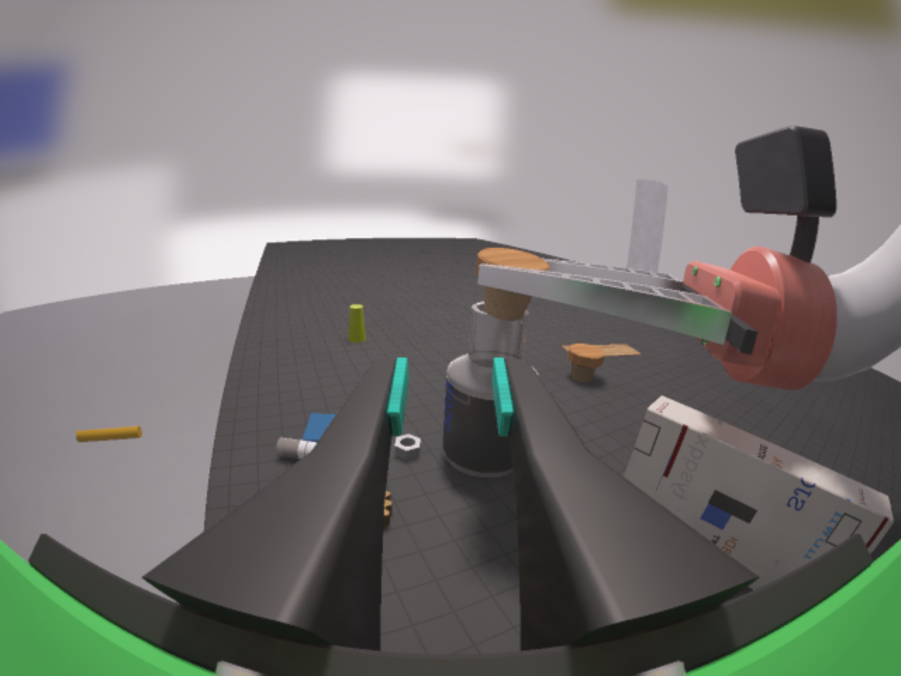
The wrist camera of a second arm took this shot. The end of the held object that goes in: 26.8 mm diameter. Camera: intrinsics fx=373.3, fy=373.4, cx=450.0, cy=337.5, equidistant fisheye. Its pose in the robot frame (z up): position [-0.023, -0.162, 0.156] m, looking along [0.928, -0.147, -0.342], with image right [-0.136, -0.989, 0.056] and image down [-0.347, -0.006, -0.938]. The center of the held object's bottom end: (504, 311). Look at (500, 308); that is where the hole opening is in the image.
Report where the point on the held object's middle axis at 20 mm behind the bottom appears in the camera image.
(510, 277)
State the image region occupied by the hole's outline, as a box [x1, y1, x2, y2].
[476, 302, 523, 315]
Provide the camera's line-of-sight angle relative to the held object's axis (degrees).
66.2
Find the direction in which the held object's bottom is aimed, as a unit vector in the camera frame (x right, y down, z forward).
[-0.12, 0.86, 0.49]
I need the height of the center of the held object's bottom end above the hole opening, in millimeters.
2.0
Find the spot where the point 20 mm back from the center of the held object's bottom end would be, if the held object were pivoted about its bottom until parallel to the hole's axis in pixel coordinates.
(507, 275)
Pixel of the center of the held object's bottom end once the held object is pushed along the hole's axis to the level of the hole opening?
(503, 315)
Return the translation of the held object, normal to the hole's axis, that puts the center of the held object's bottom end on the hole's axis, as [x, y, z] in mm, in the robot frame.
[13.0, -1.6, 0.0]
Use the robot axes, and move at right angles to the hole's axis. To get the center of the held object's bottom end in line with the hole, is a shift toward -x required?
No
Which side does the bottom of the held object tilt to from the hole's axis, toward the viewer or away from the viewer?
Away
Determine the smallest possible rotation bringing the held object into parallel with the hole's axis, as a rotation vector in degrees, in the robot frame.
[-2, 10, 0]
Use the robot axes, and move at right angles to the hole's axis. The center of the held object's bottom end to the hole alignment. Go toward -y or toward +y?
-y
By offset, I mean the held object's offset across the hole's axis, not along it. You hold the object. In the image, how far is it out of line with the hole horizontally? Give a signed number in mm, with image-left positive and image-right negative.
-2.3 mm
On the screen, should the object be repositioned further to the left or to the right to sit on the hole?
It should be repositioned further to the left.
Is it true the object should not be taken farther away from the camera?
No
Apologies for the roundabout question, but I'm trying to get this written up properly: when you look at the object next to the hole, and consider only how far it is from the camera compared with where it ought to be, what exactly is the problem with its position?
It's too close to the camera
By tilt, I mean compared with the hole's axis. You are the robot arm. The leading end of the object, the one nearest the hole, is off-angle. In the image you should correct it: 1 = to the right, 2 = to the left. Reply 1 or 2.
1
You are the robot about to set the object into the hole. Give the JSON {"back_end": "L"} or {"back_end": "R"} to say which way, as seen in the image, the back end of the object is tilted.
{"back_end": "R"}
